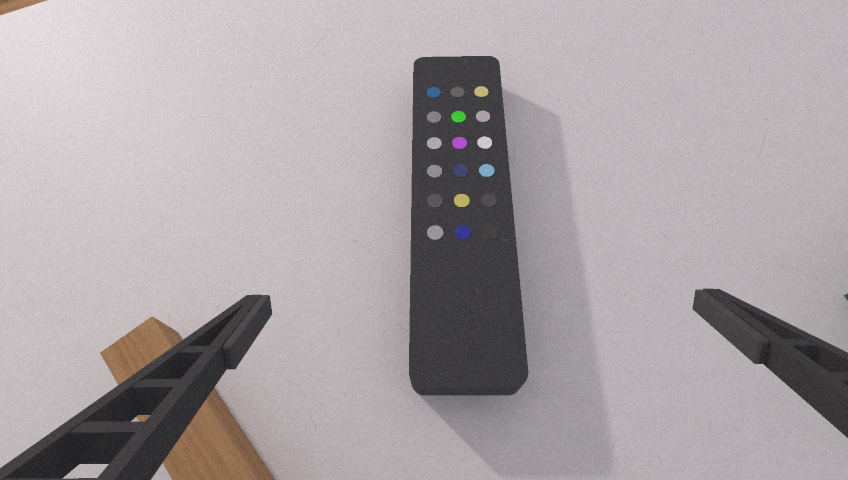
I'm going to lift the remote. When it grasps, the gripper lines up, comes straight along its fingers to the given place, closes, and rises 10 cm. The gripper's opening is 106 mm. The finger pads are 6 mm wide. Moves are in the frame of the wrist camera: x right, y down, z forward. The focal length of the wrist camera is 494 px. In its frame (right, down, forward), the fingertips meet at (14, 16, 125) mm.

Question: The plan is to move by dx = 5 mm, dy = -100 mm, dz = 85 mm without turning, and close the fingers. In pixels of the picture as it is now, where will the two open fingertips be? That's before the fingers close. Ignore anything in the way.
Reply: (345, 43) and (595, 38)

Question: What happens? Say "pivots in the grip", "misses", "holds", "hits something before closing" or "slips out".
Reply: misses
